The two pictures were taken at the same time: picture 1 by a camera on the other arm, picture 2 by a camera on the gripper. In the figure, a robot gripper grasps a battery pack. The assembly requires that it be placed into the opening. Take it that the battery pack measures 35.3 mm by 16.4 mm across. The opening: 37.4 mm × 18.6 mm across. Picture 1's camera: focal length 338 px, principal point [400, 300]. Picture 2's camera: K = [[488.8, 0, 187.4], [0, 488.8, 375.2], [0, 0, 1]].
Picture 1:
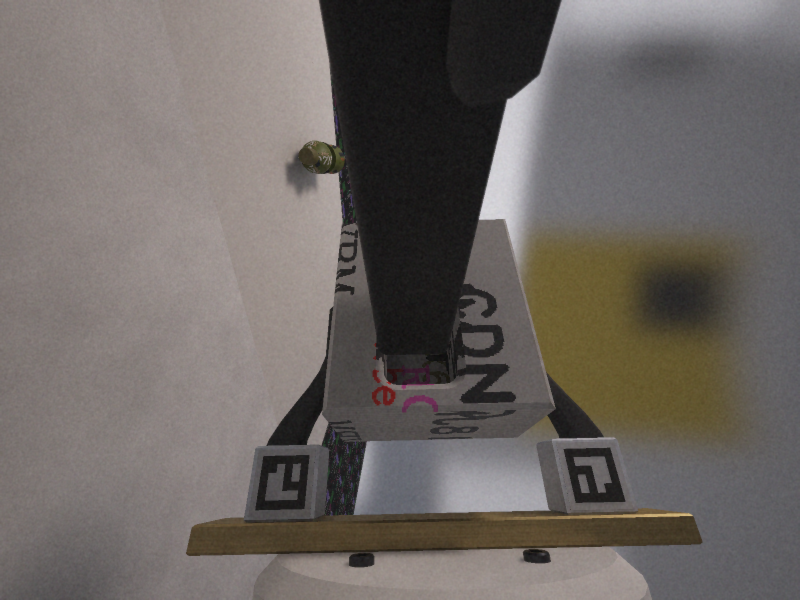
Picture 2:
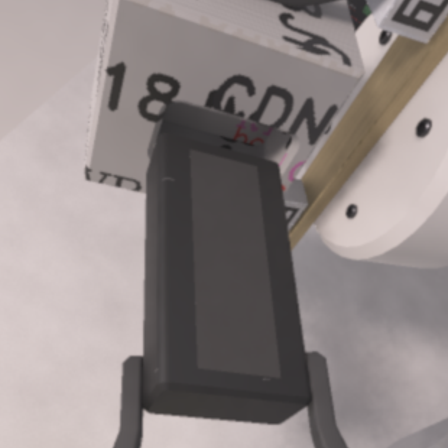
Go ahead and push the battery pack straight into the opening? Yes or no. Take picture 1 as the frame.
No. Move the battery pack 2 mm right and 3 mm to the near side. Then guide it straight in.
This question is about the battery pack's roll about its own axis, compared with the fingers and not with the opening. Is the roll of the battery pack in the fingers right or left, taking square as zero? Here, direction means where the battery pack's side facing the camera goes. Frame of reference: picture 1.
Left
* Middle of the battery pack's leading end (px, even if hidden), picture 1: [410, 293]
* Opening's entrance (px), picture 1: [417, 314]
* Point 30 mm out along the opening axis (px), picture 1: [421, 237]
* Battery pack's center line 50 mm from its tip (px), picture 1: [413, 87]
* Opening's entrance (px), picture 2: [223, 150]
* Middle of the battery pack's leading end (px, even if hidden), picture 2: [212, 168]
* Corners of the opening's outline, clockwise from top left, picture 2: [168, 103], [297, 139], [267, 188], [151, 159]
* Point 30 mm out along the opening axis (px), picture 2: [228, 232]
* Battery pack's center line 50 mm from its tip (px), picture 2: [221, 321]
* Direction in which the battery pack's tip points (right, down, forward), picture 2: [-0.02, -0.91, 0.42]
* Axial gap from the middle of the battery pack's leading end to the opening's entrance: 6 mm
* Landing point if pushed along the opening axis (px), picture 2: [211, 152]
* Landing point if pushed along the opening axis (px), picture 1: [410, 305]
